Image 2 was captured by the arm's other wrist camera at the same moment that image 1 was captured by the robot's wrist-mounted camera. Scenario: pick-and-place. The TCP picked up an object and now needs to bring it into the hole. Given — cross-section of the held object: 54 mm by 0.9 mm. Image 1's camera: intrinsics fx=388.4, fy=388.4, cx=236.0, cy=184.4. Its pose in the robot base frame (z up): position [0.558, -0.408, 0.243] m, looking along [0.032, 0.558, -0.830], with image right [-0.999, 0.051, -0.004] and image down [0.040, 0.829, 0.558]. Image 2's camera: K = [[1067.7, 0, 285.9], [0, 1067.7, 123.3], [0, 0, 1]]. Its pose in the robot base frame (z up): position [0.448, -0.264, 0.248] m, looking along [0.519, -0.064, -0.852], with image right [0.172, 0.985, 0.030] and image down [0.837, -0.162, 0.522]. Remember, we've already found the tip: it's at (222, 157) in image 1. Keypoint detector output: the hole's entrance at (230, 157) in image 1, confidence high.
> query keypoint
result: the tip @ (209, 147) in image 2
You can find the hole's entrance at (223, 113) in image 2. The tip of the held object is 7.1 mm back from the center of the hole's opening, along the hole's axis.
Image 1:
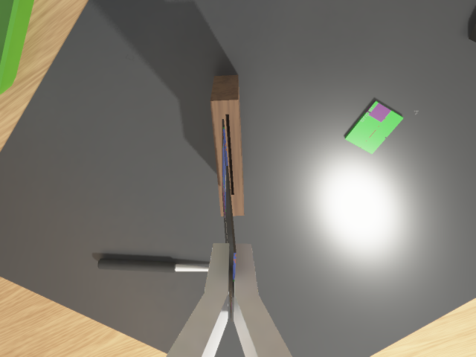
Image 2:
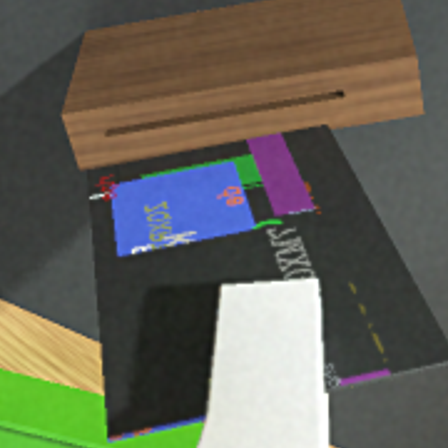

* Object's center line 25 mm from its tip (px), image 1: (225, 188)
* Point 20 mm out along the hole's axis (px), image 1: (229, 175)
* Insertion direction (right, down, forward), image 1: [0.00, -0.56, 0.83]
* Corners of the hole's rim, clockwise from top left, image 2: (105, 129), (341, 90), (342, 97), (107, 136)
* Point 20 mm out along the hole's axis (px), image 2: (221, 163)
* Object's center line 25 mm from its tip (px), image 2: (226, 203)
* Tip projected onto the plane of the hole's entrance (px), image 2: (210, 131)
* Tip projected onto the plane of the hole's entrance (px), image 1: (223, 151)

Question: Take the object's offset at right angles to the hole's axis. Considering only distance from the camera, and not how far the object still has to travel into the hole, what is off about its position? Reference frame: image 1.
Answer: It is too close to the camera

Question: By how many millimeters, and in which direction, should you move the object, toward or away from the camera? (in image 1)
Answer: 3.4 mm away from the camera

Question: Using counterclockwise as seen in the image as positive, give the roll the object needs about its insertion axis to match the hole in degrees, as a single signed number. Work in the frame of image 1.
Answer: 4

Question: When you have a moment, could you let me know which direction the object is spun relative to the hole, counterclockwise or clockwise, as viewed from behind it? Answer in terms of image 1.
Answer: Clockwise

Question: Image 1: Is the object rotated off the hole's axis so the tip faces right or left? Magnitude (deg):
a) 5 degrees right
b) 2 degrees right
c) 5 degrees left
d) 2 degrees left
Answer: c

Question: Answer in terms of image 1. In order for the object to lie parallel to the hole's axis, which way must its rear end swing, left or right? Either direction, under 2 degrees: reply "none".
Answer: Left

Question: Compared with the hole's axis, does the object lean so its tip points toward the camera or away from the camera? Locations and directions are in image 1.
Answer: Toward

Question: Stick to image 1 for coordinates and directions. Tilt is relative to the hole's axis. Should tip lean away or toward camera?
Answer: away

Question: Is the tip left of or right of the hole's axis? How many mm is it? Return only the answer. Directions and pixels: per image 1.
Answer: Left, 4.3 mm

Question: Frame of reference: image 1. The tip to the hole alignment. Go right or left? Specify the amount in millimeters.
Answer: Right, 4.3 mm
